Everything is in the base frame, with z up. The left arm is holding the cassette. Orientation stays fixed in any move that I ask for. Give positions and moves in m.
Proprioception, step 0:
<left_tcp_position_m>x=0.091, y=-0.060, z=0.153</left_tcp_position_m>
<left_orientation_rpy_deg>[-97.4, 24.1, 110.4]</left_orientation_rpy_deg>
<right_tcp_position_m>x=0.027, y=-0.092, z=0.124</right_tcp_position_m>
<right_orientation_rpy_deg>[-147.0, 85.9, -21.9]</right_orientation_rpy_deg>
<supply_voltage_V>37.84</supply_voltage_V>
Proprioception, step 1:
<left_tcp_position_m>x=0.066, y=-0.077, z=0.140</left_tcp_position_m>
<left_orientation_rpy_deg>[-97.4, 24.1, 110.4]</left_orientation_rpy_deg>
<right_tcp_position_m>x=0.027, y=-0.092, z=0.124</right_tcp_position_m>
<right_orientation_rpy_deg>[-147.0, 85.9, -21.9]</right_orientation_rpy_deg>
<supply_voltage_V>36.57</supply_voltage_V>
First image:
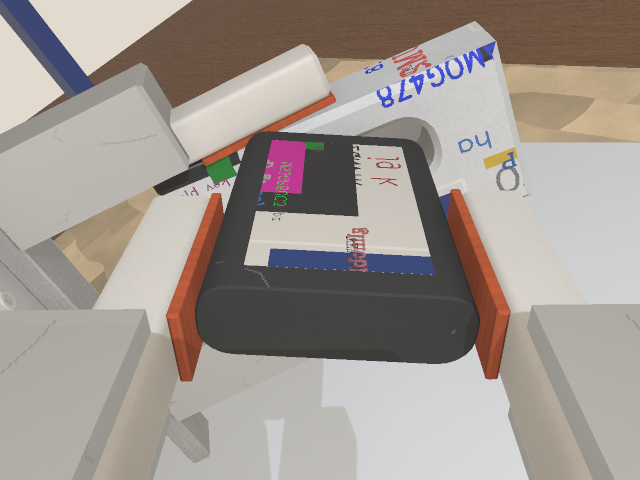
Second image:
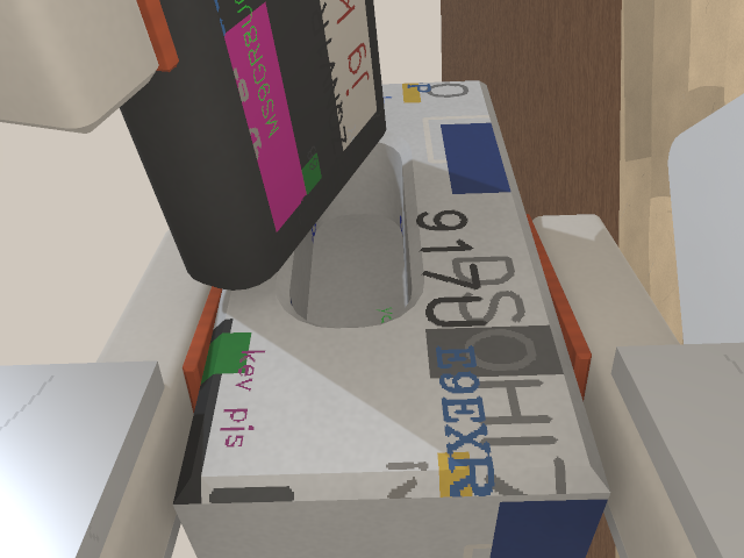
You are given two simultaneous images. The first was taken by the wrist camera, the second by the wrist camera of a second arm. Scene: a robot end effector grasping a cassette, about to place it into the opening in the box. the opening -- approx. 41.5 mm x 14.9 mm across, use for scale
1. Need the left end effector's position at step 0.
x=0.091, y=-0.060, z=0.153
